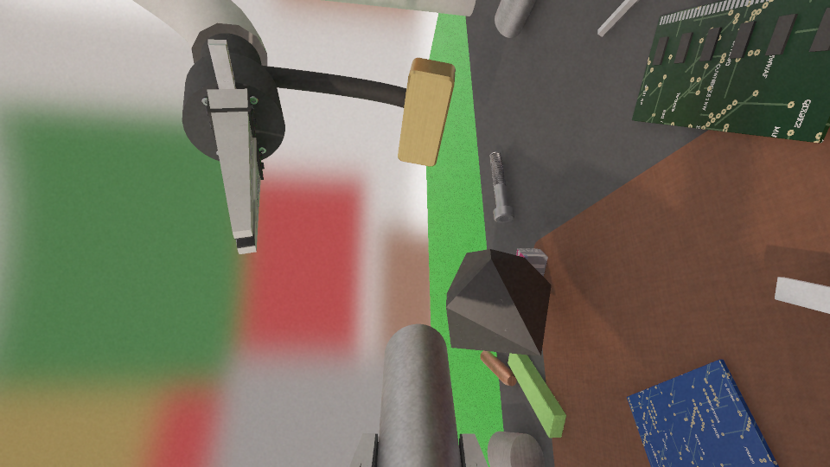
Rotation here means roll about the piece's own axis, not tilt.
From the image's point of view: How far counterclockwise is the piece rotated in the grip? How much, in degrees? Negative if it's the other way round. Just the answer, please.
-6

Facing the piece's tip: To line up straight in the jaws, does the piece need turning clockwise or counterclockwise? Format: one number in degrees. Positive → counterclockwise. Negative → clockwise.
-6

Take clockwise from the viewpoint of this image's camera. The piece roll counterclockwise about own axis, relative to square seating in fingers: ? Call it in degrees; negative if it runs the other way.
-6

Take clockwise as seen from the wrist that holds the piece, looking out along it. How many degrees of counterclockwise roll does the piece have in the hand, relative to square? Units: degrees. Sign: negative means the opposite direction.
-6
